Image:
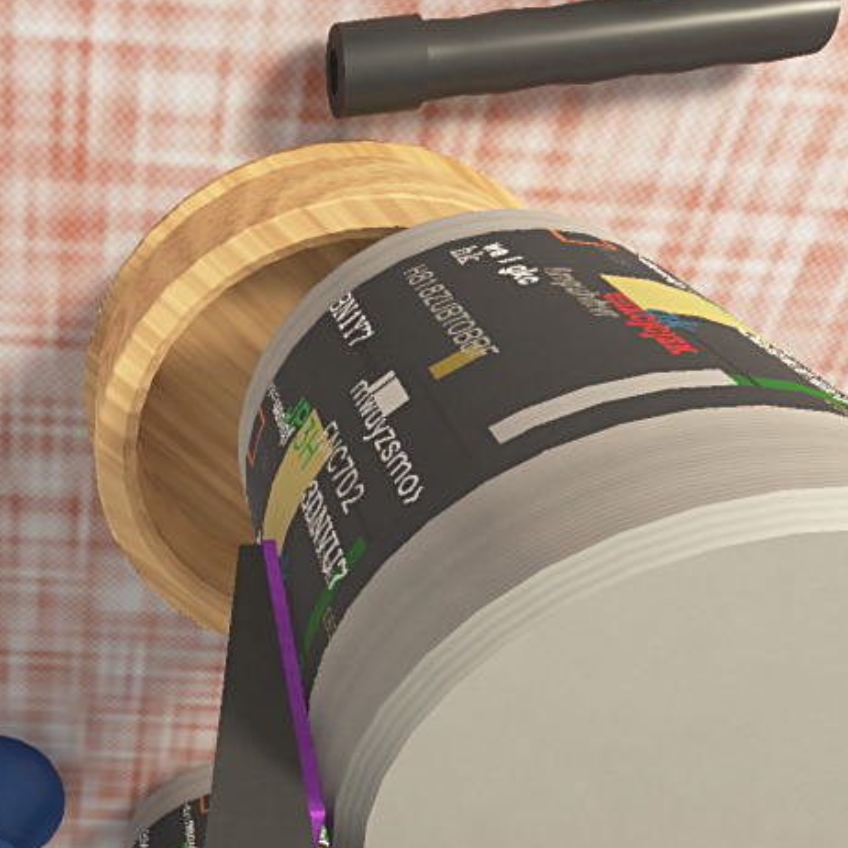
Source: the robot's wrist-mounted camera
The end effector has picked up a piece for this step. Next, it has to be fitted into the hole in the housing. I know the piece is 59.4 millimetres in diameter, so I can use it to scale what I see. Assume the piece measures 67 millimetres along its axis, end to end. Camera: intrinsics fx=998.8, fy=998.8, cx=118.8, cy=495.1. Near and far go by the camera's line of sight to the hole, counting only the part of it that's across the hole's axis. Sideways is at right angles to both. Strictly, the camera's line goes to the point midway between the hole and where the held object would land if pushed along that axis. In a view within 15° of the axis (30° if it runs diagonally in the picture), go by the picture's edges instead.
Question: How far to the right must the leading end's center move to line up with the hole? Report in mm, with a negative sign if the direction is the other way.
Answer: -14.2

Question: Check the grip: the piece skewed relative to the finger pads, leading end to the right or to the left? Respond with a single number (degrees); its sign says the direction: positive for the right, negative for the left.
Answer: -1

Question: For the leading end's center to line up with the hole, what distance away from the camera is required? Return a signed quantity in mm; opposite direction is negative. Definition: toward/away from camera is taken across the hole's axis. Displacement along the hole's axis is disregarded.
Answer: +2.8

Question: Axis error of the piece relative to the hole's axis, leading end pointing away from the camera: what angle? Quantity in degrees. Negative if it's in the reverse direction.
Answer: 0

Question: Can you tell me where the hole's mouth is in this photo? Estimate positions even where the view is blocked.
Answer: (355, 456)

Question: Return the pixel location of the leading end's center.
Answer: (456, 424)

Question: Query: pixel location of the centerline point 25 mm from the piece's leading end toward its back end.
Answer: (523, 527)

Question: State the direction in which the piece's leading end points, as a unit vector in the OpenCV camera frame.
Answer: [-0.02, -0.53, 0.85]

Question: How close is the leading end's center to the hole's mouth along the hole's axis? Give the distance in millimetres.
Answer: 8.5 mm

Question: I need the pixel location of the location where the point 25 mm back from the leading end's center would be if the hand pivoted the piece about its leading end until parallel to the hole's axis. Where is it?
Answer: (521, 527)

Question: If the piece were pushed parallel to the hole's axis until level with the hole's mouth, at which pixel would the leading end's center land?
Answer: (438, 396)
